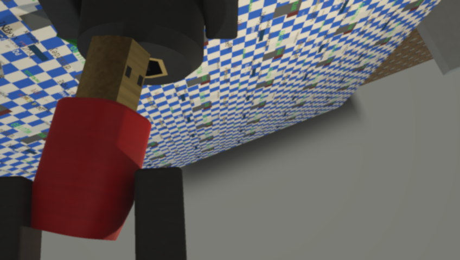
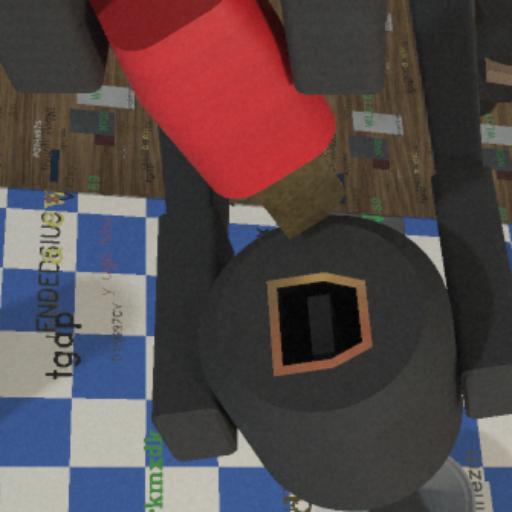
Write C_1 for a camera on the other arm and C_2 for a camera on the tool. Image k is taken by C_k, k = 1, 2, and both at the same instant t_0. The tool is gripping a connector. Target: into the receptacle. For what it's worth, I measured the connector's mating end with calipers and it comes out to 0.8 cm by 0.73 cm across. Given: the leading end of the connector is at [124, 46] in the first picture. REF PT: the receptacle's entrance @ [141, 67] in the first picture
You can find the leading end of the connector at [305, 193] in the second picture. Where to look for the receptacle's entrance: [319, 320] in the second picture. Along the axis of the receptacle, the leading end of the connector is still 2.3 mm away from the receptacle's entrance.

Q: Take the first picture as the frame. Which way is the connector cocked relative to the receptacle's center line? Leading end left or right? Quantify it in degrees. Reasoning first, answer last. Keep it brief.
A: Leading end at [124, 46]
30 mm back along its center line: [78, 220]
If it were straight, that would be at [109, 223]
The difference has a component of 32.4 px left
At about 6.88 px/mm, that's 32.4 / 6.88 = 4.7 mm
Its back end leans asin(4.7 / 30) = 9° that way, so its leading end points right
Final answer: 9° right

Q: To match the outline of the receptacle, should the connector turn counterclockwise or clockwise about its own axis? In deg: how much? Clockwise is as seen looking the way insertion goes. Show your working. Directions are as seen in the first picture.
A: Across its leading end, its midline runs from [107, 46] to [142, 45]
Matched to the receptacle, that would run from [104, 42] to [145, 49]
So it's rolled about 20° counterclockwise
Final answer: 20° clockwise

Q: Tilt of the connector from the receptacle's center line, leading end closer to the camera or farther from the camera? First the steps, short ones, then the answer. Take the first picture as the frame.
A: If it were straight, the connector would be seen about 63° from end-on
It's seen about 67° from end-on
Its back end leans 67 - 63 = 4° farther from the camera, so its leading end points closer to the camera
Final answer: Closer

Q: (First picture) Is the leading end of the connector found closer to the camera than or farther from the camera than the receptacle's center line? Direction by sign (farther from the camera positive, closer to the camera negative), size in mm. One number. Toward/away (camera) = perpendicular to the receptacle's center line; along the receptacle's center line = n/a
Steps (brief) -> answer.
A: The first picture: leading end at [124, 46], receptacle at [141, 67]
The second picture: leading end at [305, 193], receptacle at [319, 320]
Let g be the gap along the axis, d the offset away from the first picture's camera, and s the offset to the right in the first picture
s ≈ -3.4 mm
In the first picture it looks -3.4 mm out along the axis: 0.91 g + 0.42 d + 0.01 s = -3.4
In the second picture it looks 12.5 mm out along the axis: 0.47 g - 0.77 d - 0.43 s = 12.5
Solving: g = 2.3 mm, d = -12.9 mm
Final answer: -12.9
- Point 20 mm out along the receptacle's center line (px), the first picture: [135, 161]
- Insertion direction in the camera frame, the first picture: [0.00, -0.96, 0.28]
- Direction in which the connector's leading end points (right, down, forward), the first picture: [0.17, -0.95, 0.26]
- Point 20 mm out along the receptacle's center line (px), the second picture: [277, 213]
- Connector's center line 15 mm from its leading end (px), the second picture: [247, 109]
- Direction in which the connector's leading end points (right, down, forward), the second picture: [0.25, 0.35, 0.90]
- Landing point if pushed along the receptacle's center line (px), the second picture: [309, 205]
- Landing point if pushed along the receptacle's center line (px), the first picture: [125, 34]
